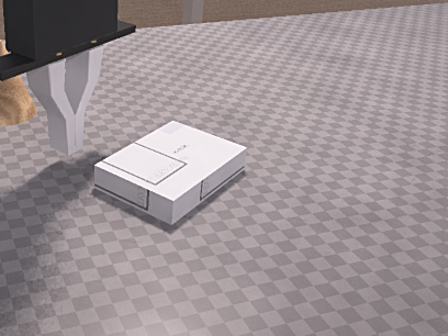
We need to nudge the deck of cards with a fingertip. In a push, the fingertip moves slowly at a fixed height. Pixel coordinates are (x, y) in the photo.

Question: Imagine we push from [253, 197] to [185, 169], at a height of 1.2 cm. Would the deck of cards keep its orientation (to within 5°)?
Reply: Yes.
